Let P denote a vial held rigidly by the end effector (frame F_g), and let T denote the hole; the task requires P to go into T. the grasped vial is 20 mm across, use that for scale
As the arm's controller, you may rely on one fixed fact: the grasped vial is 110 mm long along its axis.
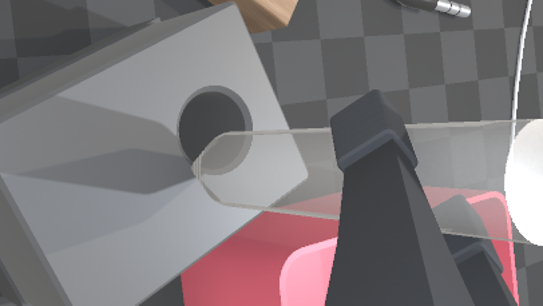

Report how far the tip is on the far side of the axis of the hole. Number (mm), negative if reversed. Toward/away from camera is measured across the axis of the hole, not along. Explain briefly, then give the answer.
Tip at [199, 167], hole at [216, 130]
Gap along the axis ≈ 0.2 mm
Pushed straight in, it lands at [199, 167]
Its miss has a component of 16.1 px toward the camera
Scale that way ≈ 2.93 px/mm
Offset = 16.1 / 2.93 = 5.5 mm
=> -5.5
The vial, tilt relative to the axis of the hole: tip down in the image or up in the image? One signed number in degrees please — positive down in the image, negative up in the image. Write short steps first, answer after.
Tip at [199, 167]
50 mm back along its center line: [307, 172]
If it were straight, that would be at [310, 174]
The difference has a component of 2.7 px up in the image
At about 4.35 px/mm, that's 2.7 / 4.35 = 0.6 mm
Its tail end leans asin(0.6 / 50) = 1° that way, so its tip points down in the image
=> 1
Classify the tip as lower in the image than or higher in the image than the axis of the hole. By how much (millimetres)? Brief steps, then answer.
Tip at [199, 167], hole at [216, 130]
Gap along the axis ≈ 0.2 mm
Pushed straight in, it lands at [199, 167]
Its miss has a component of 37.8 px down in the image
Scale that way ≈ 3.42 px/mm
Offset = 37.8 / 3.42 = 11.1 mm
=> 11.1 mm lower
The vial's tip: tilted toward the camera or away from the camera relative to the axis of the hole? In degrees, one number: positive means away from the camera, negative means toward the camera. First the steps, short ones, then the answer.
If it were straight, the vial would be seen about 31° from end-on
It's seen about 30° from end-on
Its tail end leans 31 - 30 = 1° toward the camera, so its tip points away from the camera
=> 1
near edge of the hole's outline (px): [181, 128]
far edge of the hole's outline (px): [248, 131]
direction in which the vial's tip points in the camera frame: [-0.55, 0.04, 0.83]
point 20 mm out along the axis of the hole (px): [255, 129]
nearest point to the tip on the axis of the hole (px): [216, 130]
